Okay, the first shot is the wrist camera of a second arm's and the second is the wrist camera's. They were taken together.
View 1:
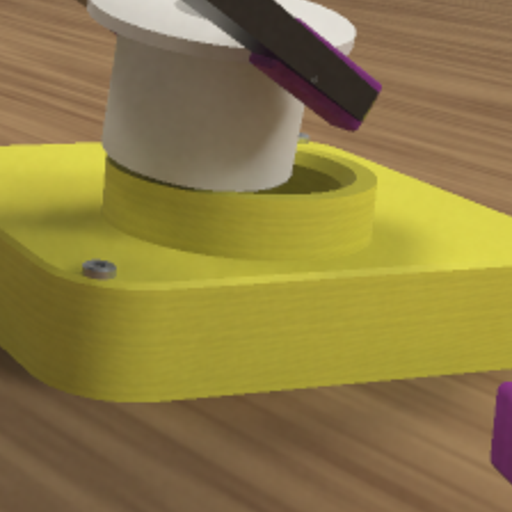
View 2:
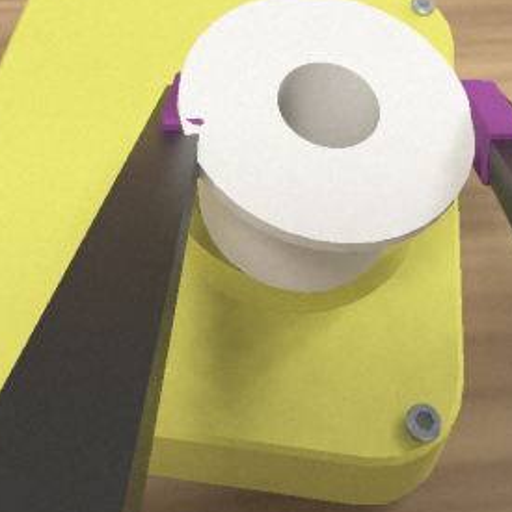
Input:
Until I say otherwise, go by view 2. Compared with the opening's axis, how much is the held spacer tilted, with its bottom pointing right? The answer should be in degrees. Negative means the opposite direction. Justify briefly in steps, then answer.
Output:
Bottom at (296, 196)
20 mm back along its center line: (325, 112)
If it were straight, that would be at (303, 110)
The difference has a component of 22.2 px right
At about 8.02 px/mm, that's 22.2 / 8.02 = 2.8 mm
Its tail end leans asin(2.8 / 20) = 8° that way, so its bottom points left
Final answer: -8
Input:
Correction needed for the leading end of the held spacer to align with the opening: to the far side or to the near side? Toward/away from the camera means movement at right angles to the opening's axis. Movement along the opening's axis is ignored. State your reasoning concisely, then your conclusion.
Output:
View 2: bottom at (296, 196), opening at (296, 156)
View 1: bottom at (195, 155), opening at (239, 165)
Let g be the gap along the axis, d the offset away from view 2's camera, and s the offset to the right in view 2
s ≈ 0.5 mm
In view 2 it looks -5.4 mm out along the axis: 0.55 g + 0.83 d = -5.4
In view 1 it looks 0.9 mm out along the axis: 0.97 g + 0.12 d - 0.19 s = 0.9
Solving: g = 2.0 mm, d = -7.8 mm
Final answer: far side
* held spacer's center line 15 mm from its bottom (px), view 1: (212, 56)
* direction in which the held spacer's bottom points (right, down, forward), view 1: [-0.10, 0.94, 0.33]
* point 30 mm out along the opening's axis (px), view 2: (306, 21)
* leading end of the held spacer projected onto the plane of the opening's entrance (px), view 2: (296, 204)
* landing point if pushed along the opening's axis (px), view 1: (194, 168)
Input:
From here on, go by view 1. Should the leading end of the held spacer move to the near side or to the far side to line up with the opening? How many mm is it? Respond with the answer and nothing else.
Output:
far side, 4.7 mm
